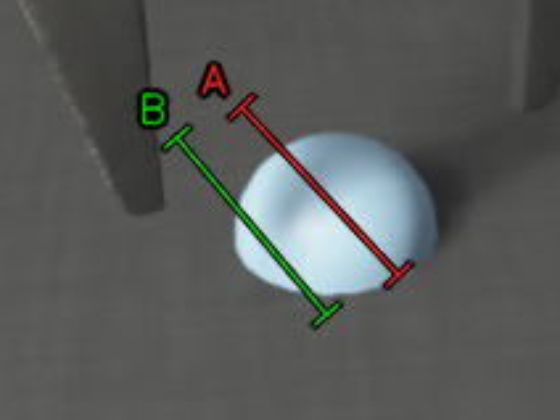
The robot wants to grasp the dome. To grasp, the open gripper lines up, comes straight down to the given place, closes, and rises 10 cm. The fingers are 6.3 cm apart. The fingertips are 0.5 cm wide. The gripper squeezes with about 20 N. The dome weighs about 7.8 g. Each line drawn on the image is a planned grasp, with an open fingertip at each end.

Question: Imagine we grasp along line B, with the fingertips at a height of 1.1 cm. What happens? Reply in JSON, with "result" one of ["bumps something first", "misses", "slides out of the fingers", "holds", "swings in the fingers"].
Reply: {"result": "misses"}
